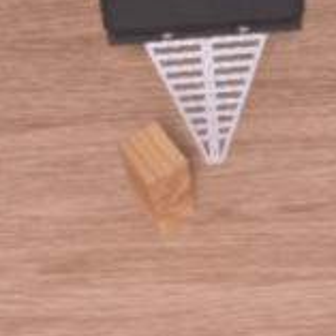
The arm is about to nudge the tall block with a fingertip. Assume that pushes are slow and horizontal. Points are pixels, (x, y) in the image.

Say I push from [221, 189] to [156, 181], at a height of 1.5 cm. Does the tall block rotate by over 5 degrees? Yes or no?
Yes
